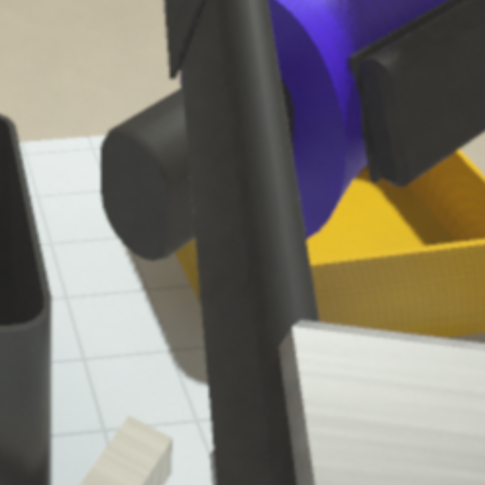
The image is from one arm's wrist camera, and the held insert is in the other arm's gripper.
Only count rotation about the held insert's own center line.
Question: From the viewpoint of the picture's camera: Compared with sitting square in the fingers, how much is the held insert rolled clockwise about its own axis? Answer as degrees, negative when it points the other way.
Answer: 15
